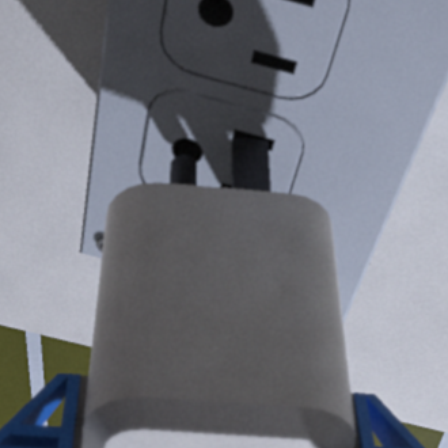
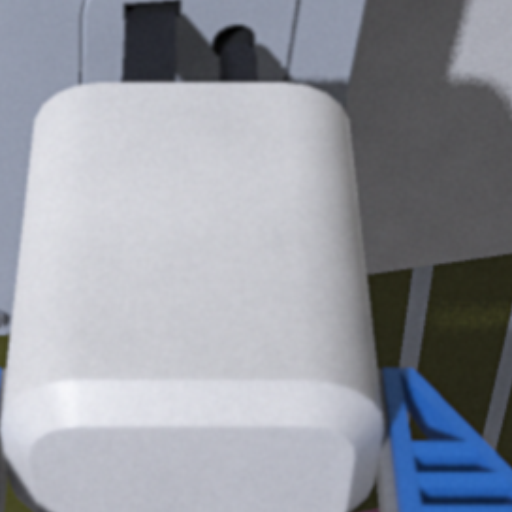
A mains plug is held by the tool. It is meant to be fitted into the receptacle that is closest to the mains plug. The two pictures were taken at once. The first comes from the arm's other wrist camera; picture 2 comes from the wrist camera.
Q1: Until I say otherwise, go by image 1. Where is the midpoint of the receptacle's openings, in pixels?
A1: [218, 159]

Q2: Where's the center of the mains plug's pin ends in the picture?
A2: [216, 166]

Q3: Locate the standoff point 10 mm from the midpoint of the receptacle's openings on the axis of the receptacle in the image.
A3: [207, 195]

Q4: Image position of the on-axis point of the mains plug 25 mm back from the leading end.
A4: [216, 267]

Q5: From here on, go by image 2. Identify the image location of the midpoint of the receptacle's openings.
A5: [189, 45]

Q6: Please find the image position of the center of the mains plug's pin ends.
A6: [192, 54]

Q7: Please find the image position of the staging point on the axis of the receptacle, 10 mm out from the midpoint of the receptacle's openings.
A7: [205, 97]

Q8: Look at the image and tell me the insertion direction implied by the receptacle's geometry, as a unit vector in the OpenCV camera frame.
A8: [-0.20, -0.73, 0.65]

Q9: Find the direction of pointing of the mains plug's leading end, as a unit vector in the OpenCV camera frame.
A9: [0.00, -0.74, 0.67]

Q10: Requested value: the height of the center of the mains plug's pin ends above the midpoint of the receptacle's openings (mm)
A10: 1.8 mm

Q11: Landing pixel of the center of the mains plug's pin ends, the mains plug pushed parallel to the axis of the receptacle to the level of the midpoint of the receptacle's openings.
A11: [189, 45]

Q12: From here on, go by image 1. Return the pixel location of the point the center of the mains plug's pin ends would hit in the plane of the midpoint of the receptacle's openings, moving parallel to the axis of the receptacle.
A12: [218, 159]

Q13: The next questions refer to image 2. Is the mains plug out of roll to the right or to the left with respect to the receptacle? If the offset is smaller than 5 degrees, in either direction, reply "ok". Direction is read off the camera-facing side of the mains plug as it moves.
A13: ok

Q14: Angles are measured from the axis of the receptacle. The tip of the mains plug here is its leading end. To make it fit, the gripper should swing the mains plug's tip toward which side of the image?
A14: Left

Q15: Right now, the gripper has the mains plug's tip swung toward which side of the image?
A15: Right

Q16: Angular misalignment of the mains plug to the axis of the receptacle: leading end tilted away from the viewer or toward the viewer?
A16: away

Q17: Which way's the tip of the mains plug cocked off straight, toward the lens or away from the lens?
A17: Away
